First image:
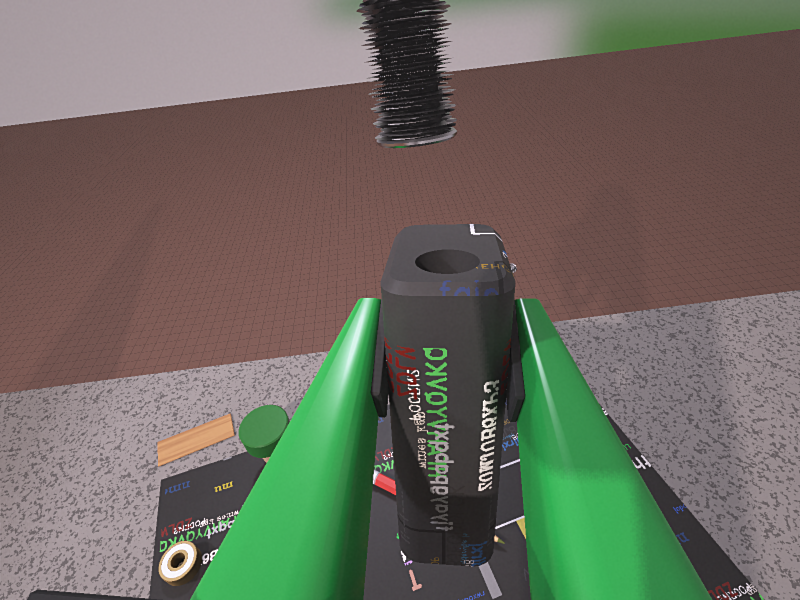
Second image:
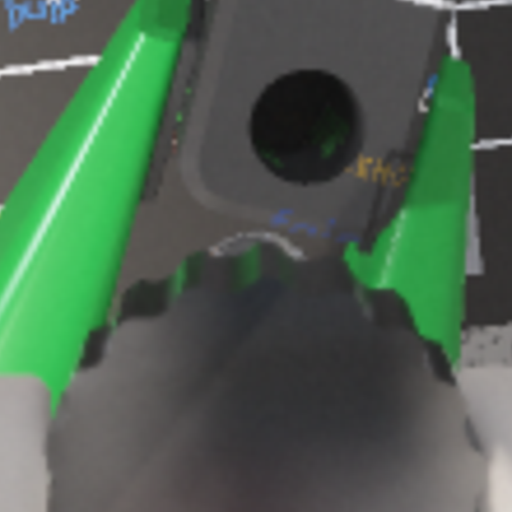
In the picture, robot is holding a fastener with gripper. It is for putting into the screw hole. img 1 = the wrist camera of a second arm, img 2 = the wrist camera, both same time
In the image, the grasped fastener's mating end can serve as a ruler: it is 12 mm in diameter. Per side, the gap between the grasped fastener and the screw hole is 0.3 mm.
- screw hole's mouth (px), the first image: (447, 260)
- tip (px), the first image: (416, 140)
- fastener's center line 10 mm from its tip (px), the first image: (408, 61)
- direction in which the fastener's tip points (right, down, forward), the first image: [0.13, 0.87, 0.47]
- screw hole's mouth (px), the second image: (307, 127)
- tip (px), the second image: (256, 290)
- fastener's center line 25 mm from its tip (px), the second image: (258, 361)
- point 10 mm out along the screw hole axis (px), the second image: (319, 140)
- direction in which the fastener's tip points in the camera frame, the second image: [0.08, -0.15, 0.99]
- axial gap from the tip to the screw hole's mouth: 24 mm
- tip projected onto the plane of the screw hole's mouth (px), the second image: (236, 240)
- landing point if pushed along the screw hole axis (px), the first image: (420, 292)
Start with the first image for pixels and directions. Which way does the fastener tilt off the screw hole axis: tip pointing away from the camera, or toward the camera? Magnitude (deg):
1° away
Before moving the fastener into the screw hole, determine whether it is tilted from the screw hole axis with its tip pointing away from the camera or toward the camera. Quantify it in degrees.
1° away
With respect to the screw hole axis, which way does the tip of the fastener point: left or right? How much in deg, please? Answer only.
4° right
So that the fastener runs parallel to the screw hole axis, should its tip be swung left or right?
left
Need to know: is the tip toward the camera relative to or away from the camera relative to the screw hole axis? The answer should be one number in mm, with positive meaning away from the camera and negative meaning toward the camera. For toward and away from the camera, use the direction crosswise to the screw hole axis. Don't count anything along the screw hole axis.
-14
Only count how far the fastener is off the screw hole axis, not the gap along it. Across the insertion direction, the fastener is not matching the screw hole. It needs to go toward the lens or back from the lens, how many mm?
Back from the lens, 14 mm.
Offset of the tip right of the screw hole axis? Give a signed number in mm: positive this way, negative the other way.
-5
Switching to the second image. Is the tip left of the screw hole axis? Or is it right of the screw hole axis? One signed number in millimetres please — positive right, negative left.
-7
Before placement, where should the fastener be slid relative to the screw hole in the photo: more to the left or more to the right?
It should be slid more to the right.
